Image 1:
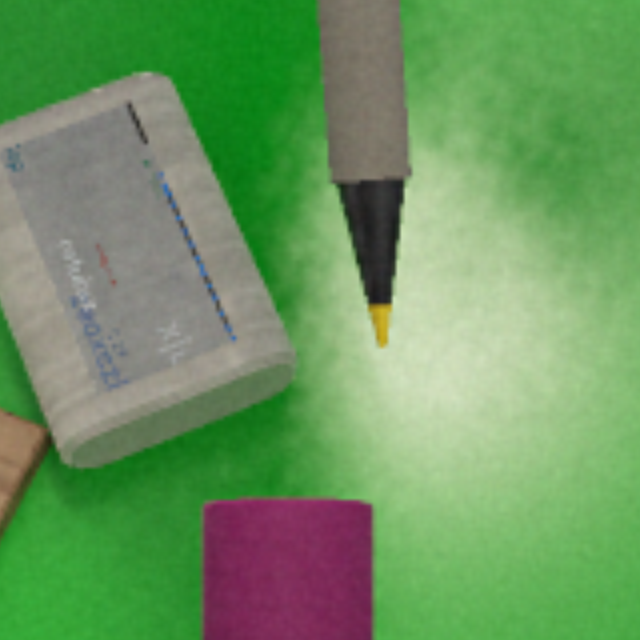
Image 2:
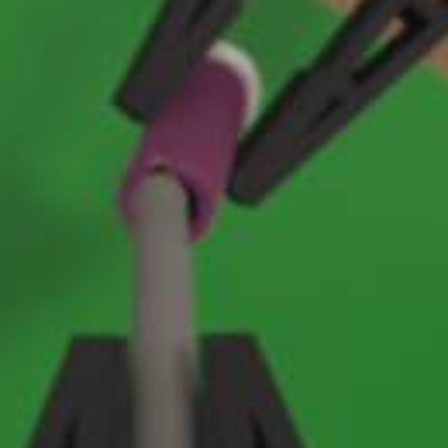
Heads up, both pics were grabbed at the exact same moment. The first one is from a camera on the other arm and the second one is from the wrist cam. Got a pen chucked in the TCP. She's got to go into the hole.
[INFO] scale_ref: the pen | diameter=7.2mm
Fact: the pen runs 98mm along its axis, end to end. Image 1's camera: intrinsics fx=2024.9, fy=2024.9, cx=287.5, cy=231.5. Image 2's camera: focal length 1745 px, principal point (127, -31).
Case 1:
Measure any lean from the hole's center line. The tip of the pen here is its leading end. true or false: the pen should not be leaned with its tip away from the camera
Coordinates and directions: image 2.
true
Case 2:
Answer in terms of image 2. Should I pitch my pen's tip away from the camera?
No.
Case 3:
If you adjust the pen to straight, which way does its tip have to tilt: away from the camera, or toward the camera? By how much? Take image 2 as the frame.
Toward the camera, 9 degrees
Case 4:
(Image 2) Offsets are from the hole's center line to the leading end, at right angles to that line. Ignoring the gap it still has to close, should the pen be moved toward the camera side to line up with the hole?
No
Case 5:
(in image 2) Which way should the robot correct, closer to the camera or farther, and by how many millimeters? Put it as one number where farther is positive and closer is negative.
+14.3 mm
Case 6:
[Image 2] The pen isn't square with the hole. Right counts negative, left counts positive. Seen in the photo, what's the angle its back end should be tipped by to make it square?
8°
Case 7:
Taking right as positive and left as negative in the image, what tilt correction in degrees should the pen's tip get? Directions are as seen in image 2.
8°
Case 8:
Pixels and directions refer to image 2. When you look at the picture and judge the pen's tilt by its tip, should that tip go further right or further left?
The tip should go further right.
